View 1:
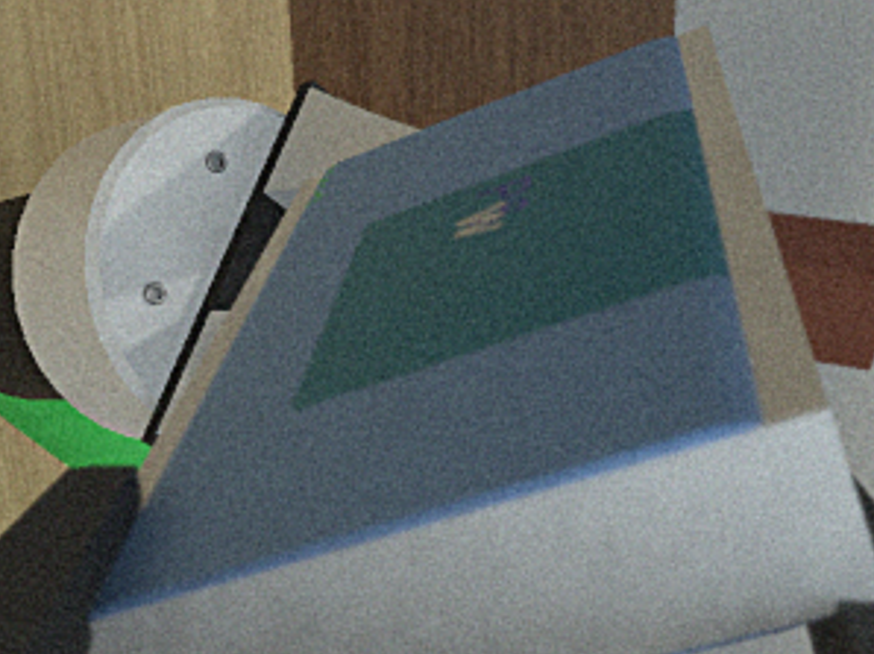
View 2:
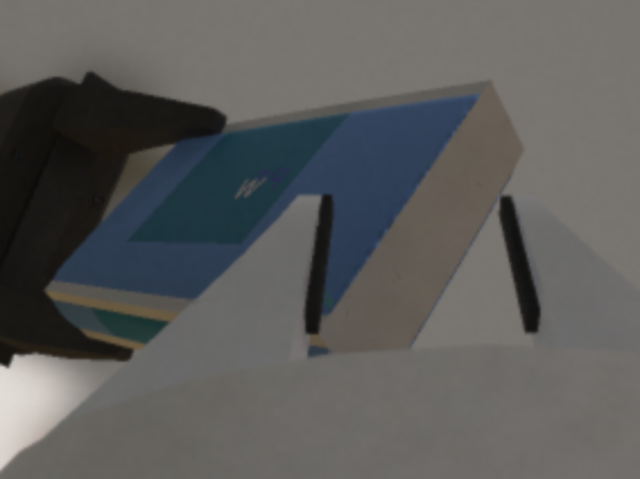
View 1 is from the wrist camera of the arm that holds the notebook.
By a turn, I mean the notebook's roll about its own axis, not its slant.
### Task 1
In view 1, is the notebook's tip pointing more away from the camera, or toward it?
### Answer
Away

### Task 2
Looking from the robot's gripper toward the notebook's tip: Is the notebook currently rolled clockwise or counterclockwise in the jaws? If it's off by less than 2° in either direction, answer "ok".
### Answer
Counterclockwise

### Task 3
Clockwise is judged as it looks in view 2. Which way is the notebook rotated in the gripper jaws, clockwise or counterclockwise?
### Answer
Clockwise
